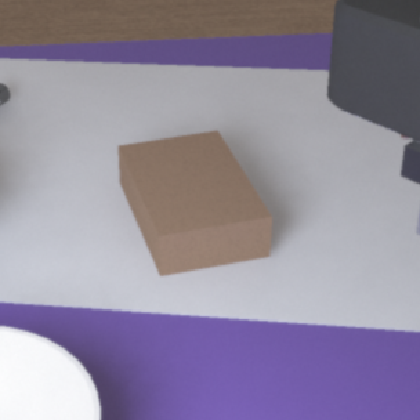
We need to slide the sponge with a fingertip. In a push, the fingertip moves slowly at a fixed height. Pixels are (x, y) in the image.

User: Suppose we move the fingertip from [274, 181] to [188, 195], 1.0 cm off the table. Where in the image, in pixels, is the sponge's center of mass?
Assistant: [190, 198]

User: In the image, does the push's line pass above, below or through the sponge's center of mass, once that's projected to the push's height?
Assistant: Above it

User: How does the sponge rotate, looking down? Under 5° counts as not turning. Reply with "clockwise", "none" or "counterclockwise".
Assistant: counterclockwise
